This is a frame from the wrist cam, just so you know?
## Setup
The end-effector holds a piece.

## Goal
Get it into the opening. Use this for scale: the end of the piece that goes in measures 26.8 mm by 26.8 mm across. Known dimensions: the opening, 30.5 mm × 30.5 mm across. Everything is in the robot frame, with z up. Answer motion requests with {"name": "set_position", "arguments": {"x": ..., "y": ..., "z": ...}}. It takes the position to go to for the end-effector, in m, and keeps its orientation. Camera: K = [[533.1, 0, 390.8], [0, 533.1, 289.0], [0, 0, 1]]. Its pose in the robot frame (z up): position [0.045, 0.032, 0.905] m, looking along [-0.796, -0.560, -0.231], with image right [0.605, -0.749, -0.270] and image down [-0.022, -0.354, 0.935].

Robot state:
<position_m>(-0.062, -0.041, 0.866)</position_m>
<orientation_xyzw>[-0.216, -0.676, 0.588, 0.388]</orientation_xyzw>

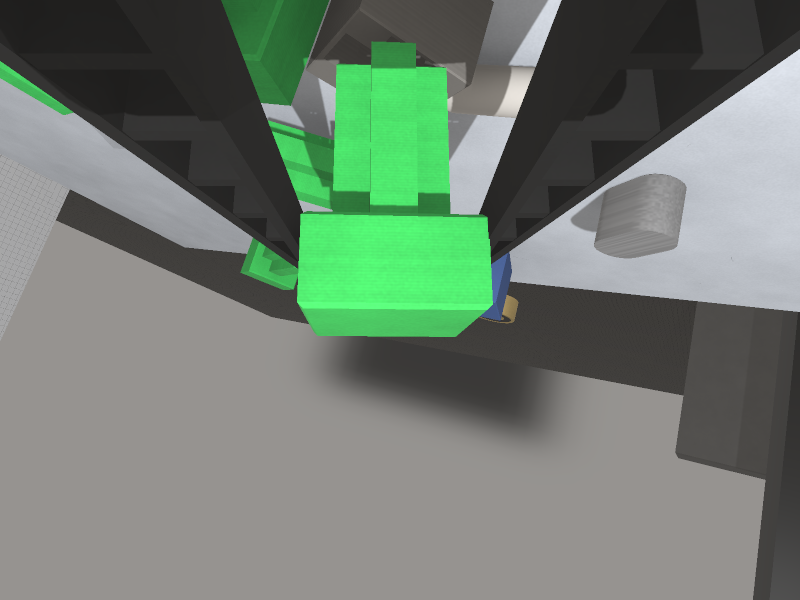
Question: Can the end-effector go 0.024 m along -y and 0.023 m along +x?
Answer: {"name": "set_position", "arguments": {"x": -0.039, "y": -0.065, "z": 0.866}}
